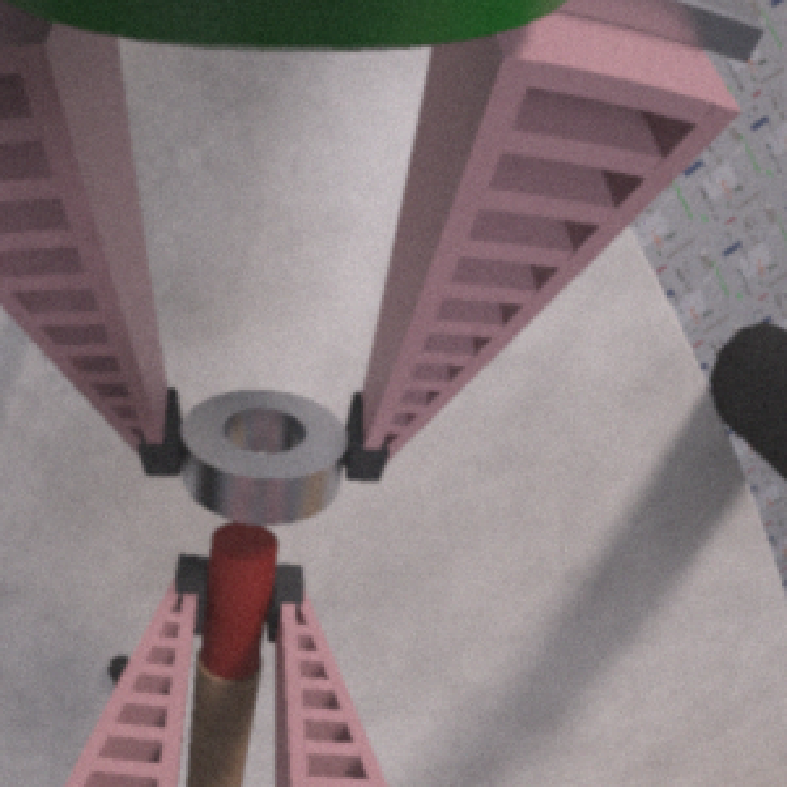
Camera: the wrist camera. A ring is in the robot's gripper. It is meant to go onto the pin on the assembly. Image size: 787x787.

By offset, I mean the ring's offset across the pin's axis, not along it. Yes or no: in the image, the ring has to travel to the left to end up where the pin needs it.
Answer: Yes

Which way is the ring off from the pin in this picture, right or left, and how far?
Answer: Right, 1.7 mm

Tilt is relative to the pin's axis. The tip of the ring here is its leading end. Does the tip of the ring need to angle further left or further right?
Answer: Further left

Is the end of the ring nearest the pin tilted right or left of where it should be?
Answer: right

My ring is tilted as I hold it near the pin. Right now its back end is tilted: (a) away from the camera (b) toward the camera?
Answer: b

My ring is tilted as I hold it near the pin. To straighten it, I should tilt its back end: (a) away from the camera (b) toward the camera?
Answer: a

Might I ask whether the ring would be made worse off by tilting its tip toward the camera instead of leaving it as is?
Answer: No
